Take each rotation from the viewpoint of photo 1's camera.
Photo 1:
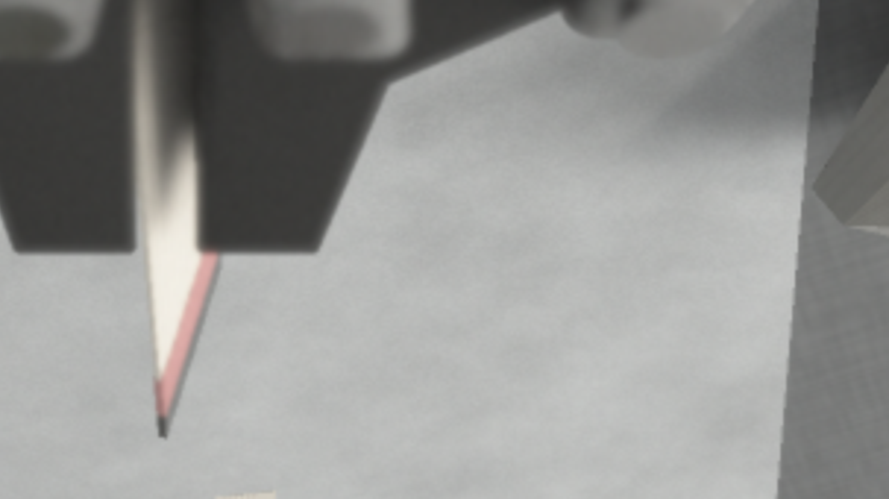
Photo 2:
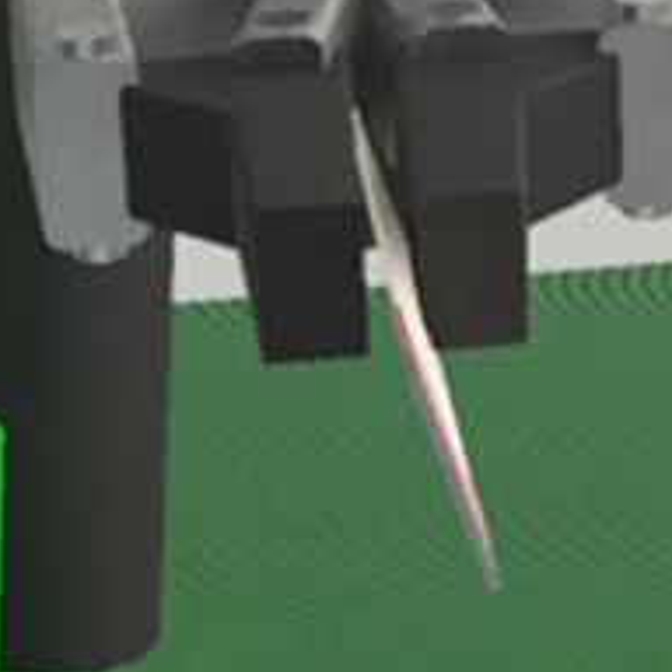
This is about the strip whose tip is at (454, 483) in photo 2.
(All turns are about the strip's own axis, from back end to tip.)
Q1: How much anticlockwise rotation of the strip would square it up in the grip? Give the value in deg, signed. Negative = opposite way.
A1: 17
